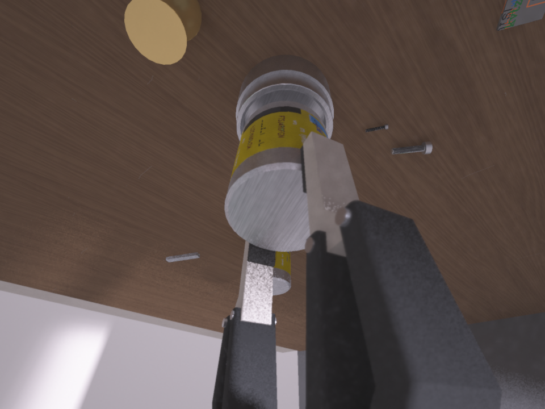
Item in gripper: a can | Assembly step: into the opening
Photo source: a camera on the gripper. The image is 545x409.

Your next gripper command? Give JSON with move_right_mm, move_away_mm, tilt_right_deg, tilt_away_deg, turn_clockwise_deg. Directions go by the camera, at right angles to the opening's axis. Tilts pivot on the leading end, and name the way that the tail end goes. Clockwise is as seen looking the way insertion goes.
{"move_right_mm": 0.3, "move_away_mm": 1.4, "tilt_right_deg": 0, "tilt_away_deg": 9, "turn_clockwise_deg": 0}
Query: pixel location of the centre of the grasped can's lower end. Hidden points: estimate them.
[283, 142]
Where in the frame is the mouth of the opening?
[284, 131]
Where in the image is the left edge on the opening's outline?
[243, 132]
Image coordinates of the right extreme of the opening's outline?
[326, 131]
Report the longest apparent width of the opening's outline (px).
83
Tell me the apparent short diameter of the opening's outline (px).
71
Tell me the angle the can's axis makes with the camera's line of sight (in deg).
28
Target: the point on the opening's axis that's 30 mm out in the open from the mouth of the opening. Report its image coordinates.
[284, 158]
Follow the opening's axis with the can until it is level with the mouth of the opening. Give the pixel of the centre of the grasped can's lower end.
[284, 130]
